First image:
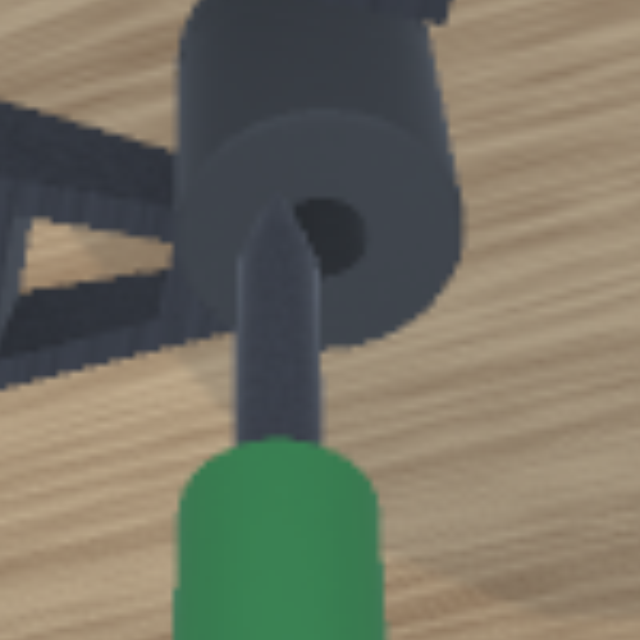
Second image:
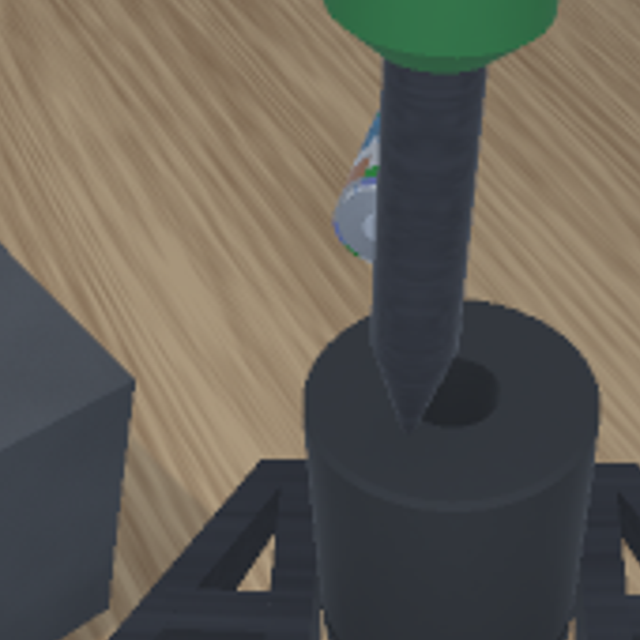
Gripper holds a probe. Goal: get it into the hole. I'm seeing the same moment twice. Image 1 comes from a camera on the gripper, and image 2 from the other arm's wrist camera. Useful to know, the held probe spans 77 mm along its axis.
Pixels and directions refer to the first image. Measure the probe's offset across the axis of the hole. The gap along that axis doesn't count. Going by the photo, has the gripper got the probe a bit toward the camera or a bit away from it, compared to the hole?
A bit toward the camera, 3.3 mm.
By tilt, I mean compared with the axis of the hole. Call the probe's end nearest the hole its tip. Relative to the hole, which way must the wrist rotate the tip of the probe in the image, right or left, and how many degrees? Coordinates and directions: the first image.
Left, 2 degrees
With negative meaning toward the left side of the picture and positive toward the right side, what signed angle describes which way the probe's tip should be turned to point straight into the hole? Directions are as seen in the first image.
-2°
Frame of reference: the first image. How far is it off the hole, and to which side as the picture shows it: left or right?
2.5 mm to the left
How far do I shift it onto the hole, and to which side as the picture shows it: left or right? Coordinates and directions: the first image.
2.5 mm to the right
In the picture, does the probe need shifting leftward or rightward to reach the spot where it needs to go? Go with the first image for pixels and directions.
It needs shifting rightward.
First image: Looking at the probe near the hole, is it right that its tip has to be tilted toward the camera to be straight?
No
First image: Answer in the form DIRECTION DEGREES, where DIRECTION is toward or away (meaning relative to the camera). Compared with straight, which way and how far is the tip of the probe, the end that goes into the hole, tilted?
toward 3
